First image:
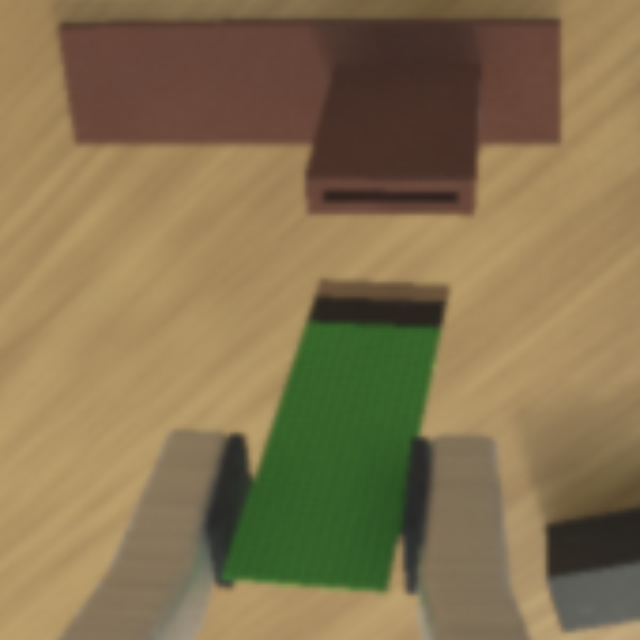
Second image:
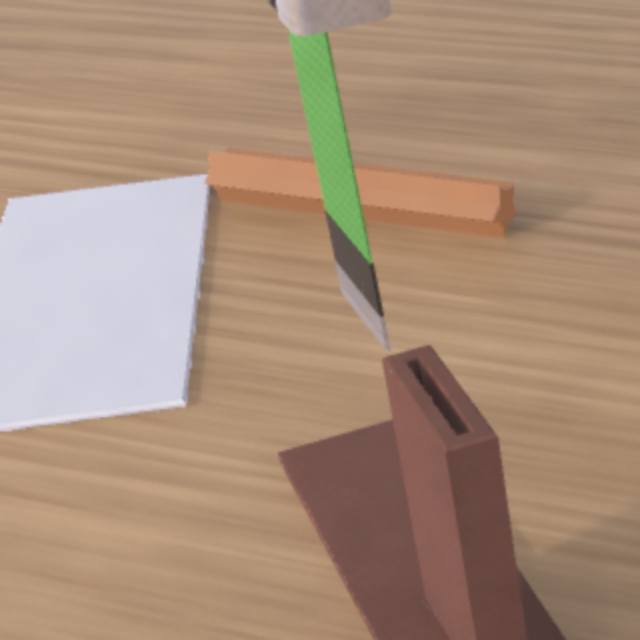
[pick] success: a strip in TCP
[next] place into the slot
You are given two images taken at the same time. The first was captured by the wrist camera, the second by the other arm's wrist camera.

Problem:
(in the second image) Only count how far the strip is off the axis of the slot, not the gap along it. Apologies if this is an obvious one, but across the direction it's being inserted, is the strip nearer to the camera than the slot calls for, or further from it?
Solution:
nearer

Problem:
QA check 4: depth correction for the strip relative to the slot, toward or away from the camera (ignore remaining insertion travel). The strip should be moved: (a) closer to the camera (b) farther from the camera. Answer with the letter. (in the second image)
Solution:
b

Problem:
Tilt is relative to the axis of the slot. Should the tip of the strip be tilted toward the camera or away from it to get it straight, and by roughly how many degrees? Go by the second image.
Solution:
Away from the camera, 4°

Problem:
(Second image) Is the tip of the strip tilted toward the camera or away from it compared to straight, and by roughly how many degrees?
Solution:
Toward the camera, 4°

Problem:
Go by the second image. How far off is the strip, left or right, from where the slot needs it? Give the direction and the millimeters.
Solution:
6 mm left

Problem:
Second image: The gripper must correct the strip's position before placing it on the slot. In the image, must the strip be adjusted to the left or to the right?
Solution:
To the right
